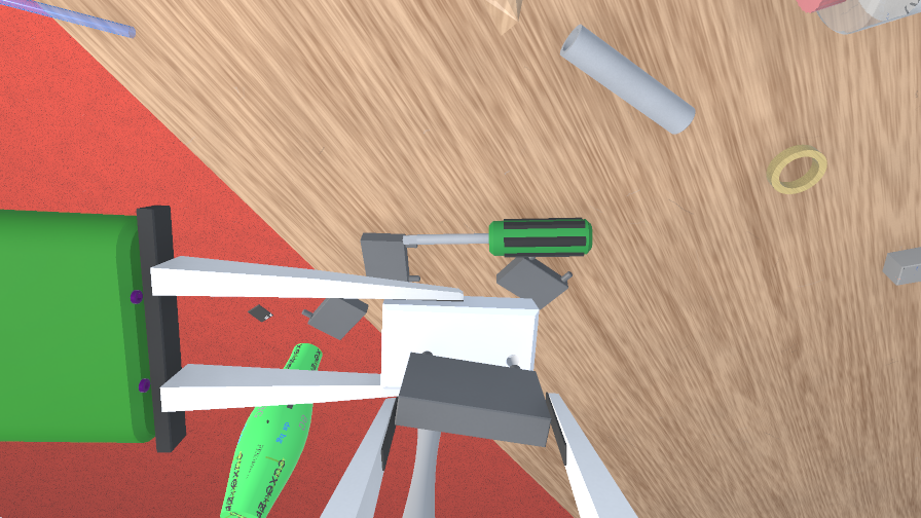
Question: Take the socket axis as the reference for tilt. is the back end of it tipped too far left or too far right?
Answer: left

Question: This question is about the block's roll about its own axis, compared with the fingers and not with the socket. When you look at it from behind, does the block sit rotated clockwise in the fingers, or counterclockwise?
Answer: clockwise

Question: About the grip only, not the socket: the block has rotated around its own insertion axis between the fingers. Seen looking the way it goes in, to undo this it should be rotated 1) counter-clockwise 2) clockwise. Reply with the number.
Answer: 1

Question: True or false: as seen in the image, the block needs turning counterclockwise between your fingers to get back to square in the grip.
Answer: True

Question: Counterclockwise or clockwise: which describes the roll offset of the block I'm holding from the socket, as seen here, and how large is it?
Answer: Clockwise, 6.0°.
